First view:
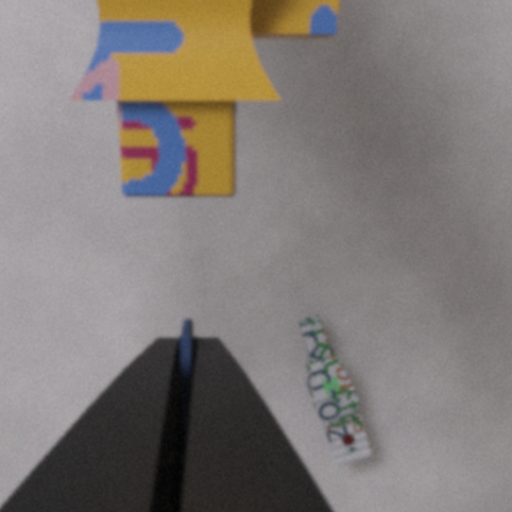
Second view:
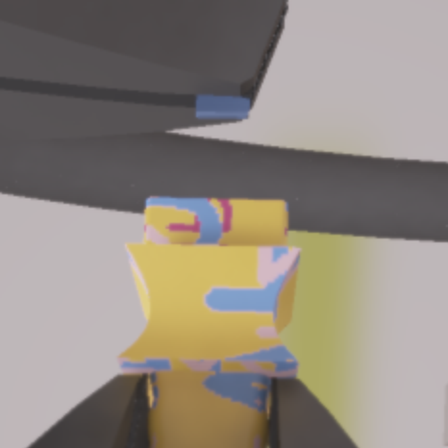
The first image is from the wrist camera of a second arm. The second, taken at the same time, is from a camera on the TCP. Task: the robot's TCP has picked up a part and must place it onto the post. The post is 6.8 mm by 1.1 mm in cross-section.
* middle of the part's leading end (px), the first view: x=183, y=187
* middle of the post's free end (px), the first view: x=186, y=325
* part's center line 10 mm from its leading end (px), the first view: x=180, y=84
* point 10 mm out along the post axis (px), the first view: x=184, y=237
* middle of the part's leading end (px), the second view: x=218, y=222
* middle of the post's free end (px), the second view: x=222, y=116
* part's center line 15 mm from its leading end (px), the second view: x=213, y=334
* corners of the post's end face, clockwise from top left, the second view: x=195, y=113, x=249, y=114, x=249, y=120, x=196, y=119
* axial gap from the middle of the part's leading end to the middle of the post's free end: 15.2 mm
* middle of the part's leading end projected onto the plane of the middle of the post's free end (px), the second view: x=222, y=116
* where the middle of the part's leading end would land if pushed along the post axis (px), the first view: x=186, y=325
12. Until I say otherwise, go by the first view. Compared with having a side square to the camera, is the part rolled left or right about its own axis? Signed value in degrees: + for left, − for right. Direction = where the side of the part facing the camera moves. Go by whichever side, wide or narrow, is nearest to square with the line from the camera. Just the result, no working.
3
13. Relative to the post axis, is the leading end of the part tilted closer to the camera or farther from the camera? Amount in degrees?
0 degrees
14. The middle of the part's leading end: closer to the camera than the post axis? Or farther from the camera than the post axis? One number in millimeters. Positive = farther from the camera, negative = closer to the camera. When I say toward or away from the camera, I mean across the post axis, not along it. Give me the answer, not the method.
0.0
